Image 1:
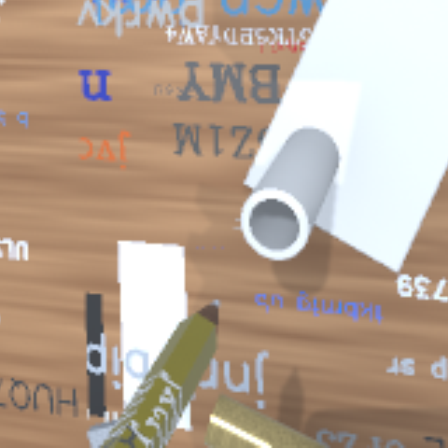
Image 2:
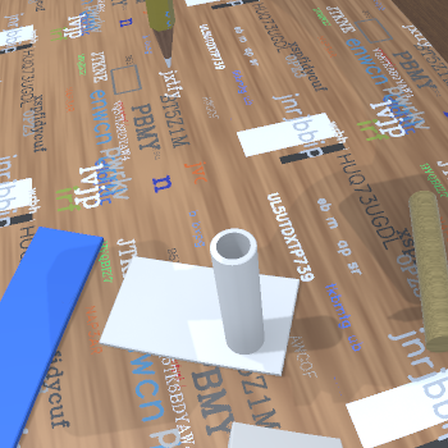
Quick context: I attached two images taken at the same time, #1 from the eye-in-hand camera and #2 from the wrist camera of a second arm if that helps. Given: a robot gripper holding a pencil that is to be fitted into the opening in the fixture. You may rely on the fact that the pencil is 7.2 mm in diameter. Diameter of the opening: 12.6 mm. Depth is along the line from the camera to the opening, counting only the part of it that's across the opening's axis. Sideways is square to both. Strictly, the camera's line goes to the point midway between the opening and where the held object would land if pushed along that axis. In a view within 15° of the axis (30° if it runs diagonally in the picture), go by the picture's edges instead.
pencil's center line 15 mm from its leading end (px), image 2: (162, 21)
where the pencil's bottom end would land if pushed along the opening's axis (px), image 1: (288, 178)
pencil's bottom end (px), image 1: (217, 301)
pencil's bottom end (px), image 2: (169, 66)
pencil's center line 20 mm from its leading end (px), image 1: (189, 350)
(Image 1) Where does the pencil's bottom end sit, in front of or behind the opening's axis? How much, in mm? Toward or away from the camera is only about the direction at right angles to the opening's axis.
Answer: in front, 12.1 mm
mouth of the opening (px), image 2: (233, 245)
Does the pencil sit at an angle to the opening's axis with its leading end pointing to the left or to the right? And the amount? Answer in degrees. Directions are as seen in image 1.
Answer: 0°
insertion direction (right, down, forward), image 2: [0.04, 0.75, 0.66]
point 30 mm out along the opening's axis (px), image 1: (250, 268)
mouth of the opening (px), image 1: (274, 224)
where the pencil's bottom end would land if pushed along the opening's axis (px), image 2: (199, 244)
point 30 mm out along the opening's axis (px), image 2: (226, 188)
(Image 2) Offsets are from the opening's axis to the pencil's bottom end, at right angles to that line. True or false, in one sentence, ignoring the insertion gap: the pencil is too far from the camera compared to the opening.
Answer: True, it is too far from the camera.
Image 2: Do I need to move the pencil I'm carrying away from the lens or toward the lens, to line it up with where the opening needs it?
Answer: I need to move it toward the lens.
